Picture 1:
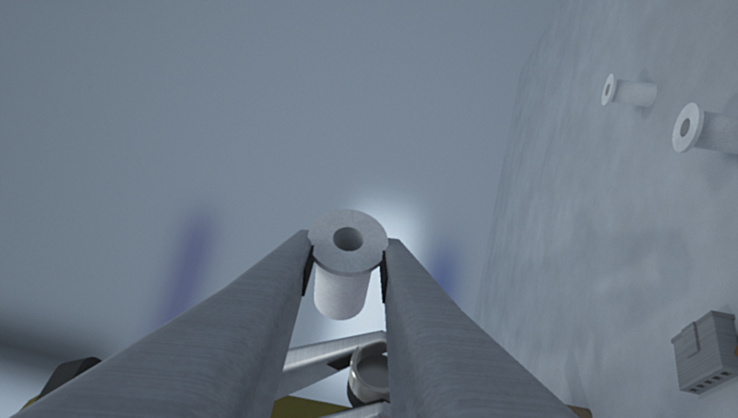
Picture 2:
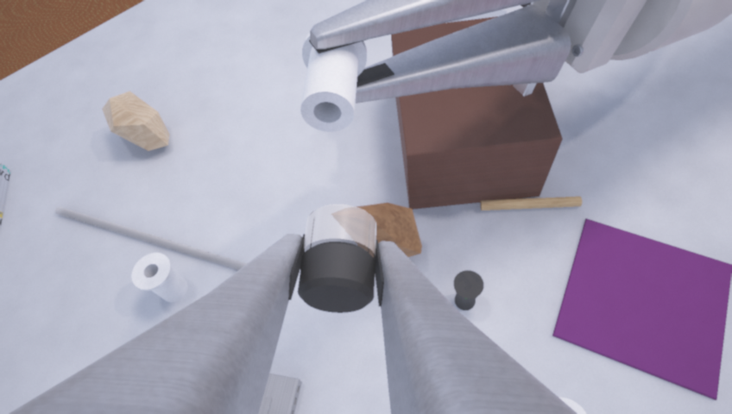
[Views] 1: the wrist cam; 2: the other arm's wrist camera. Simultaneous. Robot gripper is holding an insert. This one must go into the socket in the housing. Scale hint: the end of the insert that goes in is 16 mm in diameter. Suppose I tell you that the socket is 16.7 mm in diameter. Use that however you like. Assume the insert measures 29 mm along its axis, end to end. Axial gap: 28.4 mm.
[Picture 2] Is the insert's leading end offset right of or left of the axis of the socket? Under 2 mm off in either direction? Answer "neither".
left
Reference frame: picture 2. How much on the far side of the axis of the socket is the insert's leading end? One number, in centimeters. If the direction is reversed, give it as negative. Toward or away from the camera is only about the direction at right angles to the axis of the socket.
-1.59
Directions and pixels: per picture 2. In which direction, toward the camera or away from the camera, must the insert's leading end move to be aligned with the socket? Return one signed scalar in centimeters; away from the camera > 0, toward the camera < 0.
1.59
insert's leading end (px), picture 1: x=339, y=297
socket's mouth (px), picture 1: x=380, y=364
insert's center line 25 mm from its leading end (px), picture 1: x=347, y=248
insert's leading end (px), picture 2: x=327, y=112
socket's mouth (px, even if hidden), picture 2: x=341, y=223
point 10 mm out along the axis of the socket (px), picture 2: x=344, y=196
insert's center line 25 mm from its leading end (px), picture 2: x=334, y=60
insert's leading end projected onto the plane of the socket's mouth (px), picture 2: x=317, y=188
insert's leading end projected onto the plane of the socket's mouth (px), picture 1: x=335, y=340
